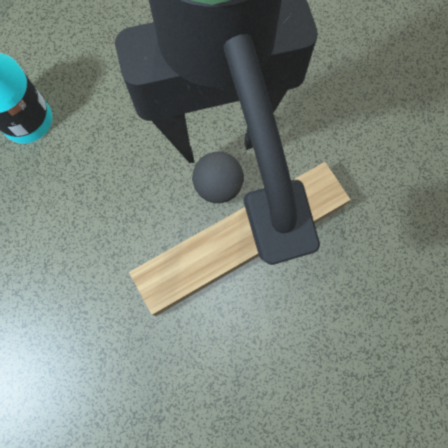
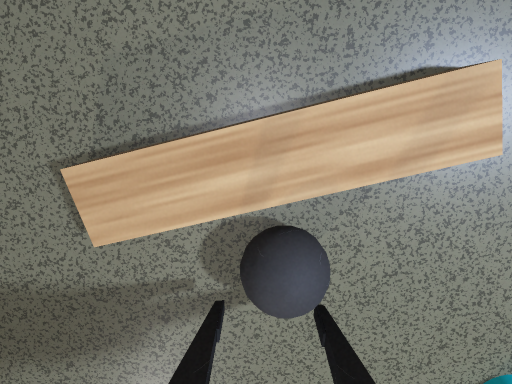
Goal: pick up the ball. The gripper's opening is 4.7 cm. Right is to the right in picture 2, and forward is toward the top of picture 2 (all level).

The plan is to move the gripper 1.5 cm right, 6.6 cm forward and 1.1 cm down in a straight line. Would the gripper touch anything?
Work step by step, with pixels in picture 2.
Path of the gripper's tip: [269, 307] to [301, 181]
Height above the table: 2.5 cm to 1.4 cm
After 0.4 cm, a finger hits the ball at [317, 296].
Answer: Yes.
